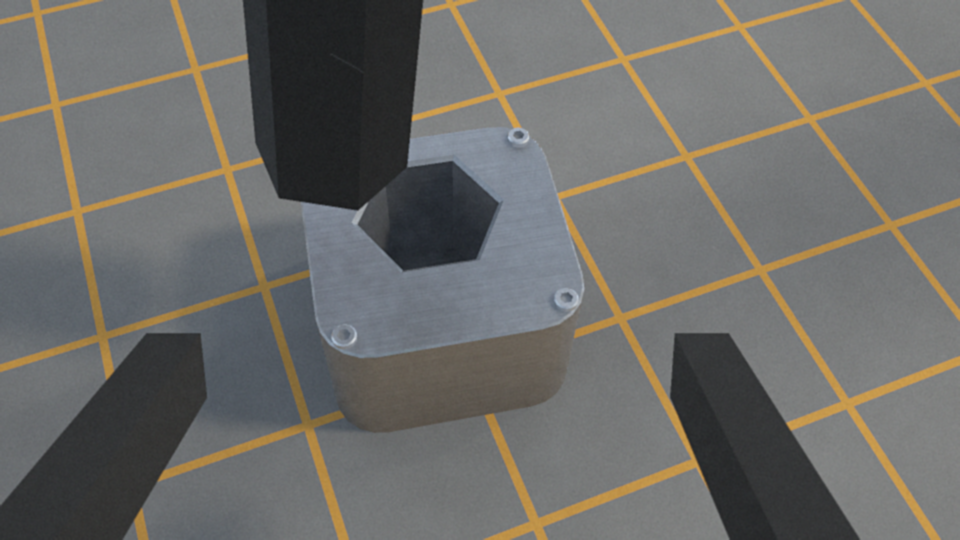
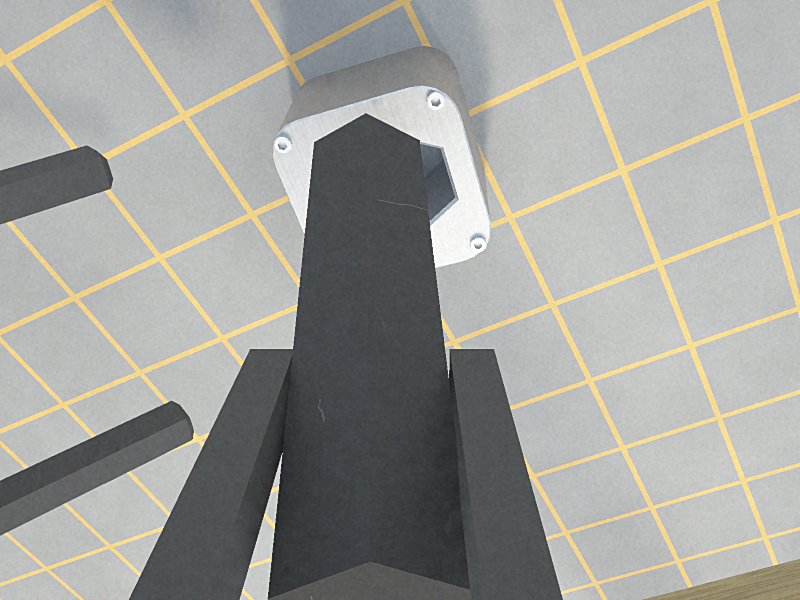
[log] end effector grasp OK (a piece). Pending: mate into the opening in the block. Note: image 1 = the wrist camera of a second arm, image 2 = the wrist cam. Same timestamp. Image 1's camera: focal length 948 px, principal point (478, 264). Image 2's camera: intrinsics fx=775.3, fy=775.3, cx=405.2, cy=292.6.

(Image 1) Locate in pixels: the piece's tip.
(331, 155)
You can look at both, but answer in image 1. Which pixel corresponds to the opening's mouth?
(428, 211)
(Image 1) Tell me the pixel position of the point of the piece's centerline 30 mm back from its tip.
(331, 38)
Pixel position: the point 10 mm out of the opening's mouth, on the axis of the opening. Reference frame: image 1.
(427, 184)
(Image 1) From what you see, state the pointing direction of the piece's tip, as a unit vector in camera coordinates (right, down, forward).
[-0.12, 0.60, 0.79]
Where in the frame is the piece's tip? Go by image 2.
(367, 167)
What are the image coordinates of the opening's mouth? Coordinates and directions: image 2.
(402, 187)
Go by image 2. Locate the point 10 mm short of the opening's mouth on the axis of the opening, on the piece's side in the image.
(400, 201)
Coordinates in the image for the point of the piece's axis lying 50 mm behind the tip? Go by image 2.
(369, 287)
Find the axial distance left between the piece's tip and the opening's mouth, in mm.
27 mm
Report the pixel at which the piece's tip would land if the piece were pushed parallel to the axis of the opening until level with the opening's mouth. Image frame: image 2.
(375, 129)
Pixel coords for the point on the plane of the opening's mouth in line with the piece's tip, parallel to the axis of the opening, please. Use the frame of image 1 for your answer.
(344, 231)
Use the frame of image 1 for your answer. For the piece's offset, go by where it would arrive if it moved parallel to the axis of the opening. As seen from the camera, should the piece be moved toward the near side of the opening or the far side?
far
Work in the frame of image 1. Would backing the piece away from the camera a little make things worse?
No
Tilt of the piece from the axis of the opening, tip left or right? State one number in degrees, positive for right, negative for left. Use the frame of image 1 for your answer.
-7
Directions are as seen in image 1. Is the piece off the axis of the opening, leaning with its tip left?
yes
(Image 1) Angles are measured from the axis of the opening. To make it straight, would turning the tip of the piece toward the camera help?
No
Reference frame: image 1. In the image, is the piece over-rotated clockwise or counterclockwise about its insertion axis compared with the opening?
clockwise
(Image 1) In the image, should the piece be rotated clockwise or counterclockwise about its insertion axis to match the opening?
counterclockwise
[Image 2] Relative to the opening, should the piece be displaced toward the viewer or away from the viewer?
Away from the viewer
